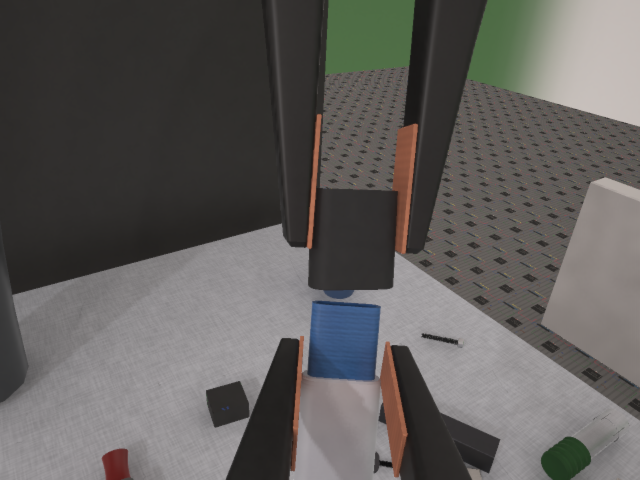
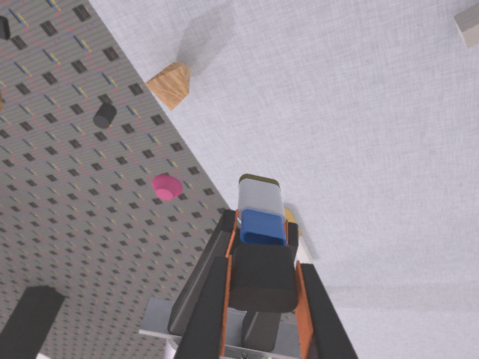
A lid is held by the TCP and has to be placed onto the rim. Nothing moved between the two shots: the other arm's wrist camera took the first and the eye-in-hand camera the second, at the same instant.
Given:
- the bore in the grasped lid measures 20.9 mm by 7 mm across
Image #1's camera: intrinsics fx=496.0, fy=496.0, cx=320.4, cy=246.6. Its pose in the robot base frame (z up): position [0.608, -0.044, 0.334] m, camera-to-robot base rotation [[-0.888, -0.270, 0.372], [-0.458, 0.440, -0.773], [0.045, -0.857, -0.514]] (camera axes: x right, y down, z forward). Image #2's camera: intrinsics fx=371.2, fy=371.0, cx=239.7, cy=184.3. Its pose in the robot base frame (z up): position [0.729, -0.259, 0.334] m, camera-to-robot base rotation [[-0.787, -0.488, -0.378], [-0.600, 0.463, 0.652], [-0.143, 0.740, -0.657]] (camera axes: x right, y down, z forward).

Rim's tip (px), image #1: [346, 304]
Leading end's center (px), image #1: [350, 286]
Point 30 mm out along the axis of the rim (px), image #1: [354, 200]
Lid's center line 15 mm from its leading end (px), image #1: [353, 233]
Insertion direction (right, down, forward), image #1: [-0.07, 0.99, 0.07]
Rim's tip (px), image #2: [263, 240]
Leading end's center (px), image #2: [263, 254]
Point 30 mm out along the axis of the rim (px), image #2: [267, 285]
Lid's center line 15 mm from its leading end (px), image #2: [263, 277]
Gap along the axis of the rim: 5.7 mm
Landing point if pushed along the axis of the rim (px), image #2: [263, 247]
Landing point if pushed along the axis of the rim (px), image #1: [349, 306]
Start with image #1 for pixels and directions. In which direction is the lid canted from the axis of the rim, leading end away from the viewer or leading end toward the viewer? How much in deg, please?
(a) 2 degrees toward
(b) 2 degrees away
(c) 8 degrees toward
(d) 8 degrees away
b
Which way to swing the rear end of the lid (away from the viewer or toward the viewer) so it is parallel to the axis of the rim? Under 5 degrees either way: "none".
none
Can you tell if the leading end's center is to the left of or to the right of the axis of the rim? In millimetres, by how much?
Right, 0.9 mm
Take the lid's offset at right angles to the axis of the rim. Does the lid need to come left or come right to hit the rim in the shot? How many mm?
Left, 0.9 mm
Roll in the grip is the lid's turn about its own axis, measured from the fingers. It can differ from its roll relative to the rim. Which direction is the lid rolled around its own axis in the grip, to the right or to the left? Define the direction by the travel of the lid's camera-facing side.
Right
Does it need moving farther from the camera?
Yes.
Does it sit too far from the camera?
No.
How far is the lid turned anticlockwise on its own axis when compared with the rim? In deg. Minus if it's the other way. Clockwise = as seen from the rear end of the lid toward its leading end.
12
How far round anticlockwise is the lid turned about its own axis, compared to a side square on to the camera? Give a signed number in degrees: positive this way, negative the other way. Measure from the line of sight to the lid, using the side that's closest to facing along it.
17
